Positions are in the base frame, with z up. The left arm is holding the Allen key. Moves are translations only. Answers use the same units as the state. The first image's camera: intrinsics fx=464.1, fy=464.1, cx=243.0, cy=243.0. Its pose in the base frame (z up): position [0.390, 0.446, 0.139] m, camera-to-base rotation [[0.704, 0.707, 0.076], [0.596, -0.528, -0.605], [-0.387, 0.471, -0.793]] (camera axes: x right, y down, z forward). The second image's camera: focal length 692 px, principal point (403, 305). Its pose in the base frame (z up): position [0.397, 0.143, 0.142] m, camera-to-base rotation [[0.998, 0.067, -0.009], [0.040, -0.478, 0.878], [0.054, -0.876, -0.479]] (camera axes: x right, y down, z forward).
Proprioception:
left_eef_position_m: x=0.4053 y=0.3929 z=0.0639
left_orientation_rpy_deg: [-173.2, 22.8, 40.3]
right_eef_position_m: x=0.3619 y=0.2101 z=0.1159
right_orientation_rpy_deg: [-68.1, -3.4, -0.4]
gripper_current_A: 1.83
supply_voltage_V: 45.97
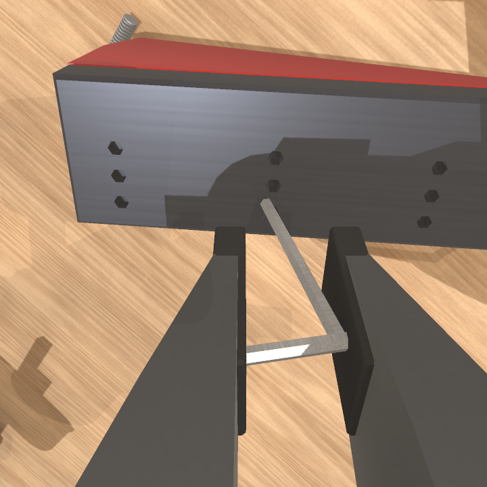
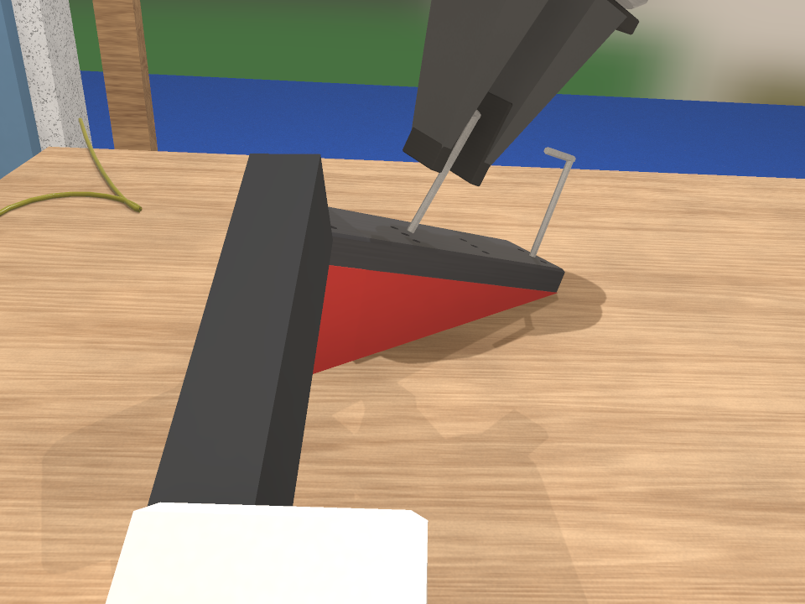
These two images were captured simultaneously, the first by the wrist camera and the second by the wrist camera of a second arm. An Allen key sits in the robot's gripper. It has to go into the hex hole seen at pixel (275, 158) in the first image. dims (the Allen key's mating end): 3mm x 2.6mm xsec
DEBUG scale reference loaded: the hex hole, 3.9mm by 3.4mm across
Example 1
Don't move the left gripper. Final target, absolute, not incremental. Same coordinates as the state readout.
x=0.4053 y=0.3929 z=0.0639
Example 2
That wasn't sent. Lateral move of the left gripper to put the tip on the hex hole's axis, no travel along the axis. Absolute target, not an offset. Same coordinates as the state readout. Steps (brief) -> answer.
Now at x=0.4053 y=0.3929 z=0.0639
Move by x=-0.0056 y=0.0097 z=-0.0005
x: 0.4053 - 0.0056 = 0.3997
y: 0.3929 + 0.0097 = 0.4026
z: 0.0639 - 0.0005 = 0.0634
Answer: x=0.3997 y=0.4026 z=0.0634
